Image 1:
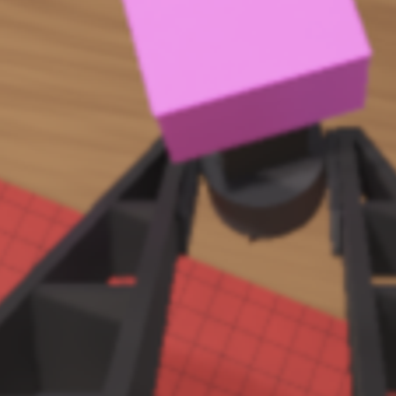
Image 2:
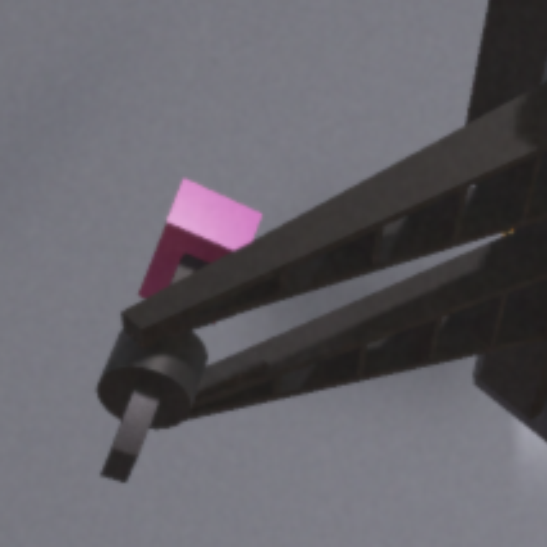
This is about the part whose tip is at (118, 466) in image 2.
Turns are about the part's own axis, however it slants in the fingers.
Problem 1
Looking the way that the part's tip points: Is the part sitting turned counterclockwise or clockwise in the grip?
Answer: Counterclockwise
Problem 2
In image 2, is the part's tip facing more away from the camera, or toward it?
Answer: Toward
